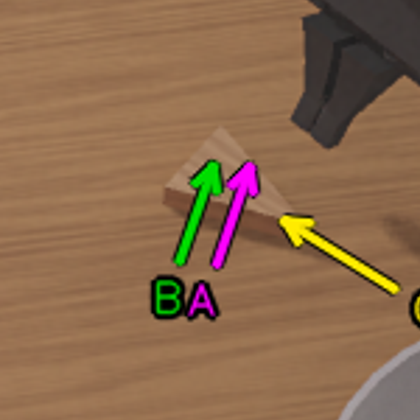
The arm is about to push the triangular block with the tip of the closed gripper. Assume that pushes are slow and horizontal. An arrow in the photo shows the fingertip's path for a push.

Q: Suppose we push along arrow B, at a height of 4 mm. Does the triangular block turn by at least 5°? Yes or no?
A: Yes

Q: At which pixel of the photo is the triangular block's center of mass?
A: (228, 187)

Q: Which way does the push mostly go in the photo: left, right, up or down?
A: up
